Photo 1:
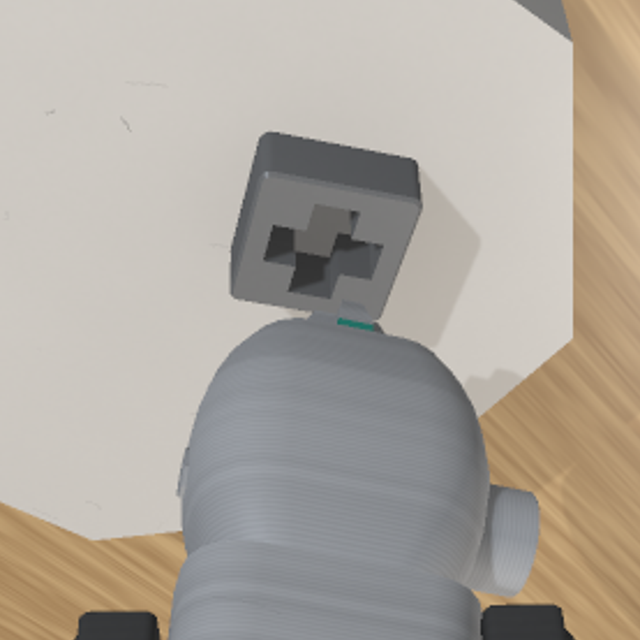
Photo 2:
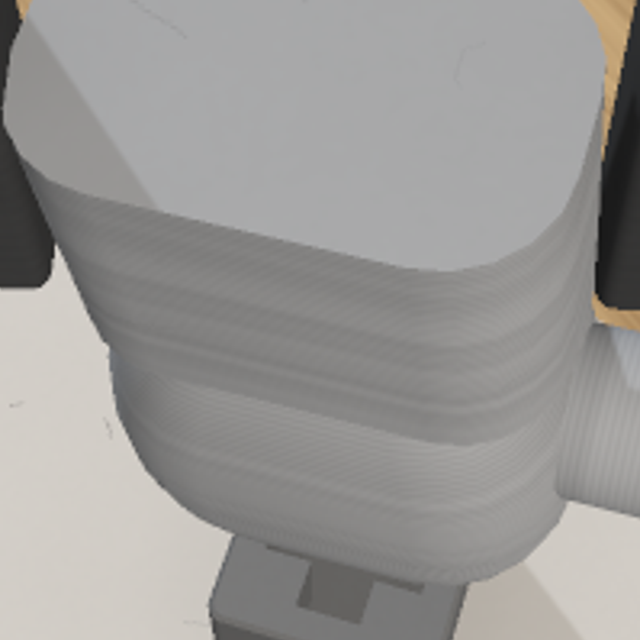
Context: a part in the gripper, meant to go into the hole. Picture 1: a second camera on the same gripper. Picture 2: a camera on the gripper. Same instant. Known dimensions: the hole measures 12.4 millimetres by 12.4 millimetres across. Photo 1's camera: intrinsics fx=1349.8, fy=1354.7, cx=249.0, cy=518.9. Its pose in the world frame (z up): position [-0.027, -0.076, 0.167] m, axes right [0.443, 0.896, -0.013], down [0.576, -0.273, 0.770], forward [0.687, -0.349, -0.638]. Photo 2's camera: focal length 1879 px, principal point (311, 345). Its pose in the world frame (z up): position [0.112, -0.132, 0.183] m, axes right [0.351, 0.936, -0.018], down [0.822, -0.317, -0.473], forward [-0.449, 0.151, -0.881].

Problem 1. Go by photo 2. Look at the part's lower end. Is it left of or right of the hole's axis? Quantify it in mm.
Right, 2.0 mm

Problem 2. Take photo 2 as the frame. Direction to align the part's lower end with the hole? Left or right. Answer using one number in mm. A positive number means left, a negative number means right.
2.0

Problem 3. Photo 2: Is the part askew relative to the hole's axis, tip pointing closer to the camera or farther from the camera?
Farther

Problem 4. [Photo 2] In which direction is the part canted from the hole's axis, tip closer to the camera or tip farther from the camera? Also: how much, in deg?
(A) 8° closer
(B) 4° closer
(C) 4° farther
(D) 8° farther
C

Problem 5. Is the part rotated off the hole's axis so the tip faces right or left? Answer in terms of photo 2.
Right

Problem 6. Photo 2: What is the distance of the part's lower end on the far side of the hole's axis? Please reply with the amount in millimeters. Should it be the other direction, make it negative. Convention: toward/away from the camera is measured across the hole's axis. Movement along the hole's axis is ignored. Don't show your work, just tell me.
-0.9

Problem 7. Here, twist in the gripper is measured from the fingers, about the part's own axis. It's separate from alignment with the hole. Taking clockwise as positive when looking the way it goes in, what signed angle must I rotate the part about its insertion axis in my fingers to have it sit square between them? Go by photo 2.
-14°

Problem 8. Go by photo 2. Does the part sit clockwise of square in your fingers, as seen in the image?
Yes
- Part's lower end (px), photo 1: (344, 323)
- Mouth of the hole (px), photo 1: (323, 253)
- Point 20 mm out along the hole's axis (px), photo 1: (327, 382)
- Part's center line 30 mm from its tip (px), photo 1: (328, 560)
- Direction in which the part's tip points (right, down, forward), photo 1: [0.09, -0.81, 0.58]
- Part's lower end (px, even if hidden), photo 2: (380, 496)
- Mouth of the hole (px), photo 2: (352, 541)
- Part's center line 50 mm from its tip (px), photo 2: (308, 124)
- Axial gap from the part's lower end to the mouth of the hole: 10.5 mm
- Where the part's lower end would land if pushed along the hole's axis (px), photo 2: (378, 552)
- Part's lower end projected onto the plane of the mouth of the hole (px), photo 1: (341, 258)

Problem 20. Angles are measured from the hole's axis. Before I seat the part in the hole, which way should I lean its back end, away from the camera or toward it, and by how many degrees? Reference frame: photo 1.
Toward the camera, by 4 degrees.

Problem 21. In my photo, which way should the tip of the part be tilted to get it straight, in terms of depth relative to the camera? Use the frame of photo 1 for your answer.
Away from the camera

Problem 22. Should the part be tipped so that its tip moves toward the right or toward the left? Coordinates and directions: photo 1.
Its tip should move toward the left.
